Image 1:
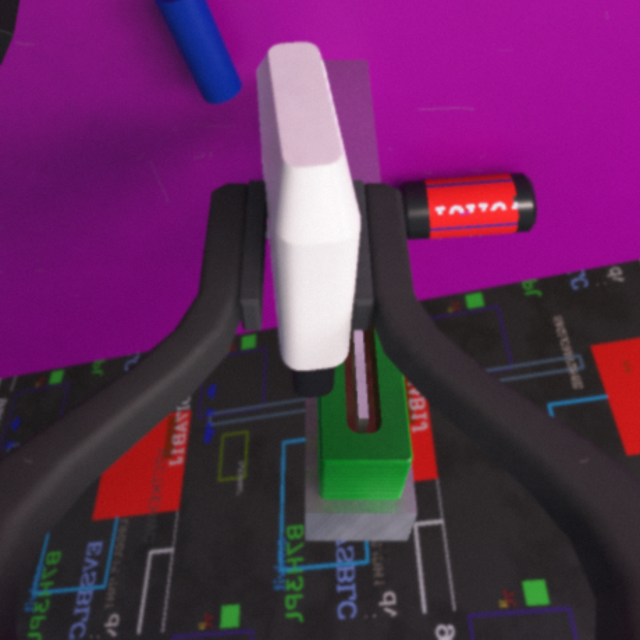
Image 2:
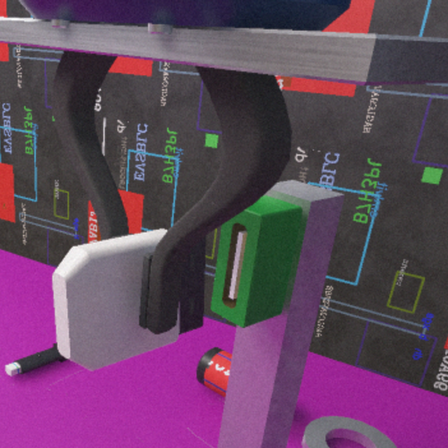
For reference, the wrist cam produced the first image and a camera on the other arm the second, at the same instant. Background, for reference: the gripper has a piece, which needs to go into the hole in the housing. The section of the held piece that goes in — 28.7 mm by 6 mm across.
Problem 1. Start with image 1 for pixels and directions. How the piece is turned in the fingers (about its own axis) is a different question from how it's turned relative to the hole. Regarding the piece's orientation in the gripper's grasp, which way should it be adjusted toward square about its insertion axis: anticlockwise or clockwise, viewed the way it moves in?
Clockwise
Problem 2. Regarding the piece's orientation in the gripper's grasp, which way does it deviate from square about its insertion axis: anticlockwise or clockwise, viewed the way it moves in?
Anticlockwise
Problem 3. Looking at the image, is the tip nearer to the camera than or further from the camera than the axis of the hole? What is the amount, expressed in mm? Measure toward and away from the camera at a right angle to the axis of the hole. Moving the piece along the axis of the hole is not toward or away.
7.0 mm nearer
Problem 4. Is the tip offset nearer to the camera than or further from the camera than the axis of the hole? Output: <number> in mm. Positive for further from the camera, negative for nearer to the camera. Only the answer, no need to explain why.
-7.0
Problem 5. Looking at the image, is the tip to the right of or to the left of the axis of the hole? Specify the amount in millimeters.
10.3 mm left
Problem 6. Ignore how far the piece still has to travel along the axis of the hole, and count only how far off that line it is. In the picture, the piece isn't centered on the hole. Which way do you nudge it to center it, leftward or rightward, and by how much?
Rightward, 10.3 mm
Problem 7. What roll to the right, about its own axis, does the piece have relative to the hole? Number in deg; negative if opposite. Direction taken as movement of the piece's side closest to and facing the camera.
7.1
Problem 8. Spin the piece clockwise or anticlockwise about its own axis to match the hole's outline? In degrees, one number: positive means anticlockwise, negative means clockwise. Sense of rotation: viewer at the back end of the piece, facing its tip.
-7.1
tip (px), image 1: (303, 309)
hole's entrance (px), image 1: (360, 356)
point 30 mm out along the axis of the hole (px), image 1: (370, 266)
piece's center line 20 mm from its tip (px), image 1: (302, 231)
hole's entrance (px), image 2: (234, 266)
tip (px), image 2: (197, 278)
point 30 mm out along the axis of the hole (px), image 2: (163, 286)
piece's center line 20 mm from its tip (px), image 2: (141, 294)
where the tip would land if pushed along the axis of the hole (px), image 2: (263, 260)
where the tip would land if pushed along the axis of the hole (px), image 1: (303, 387)
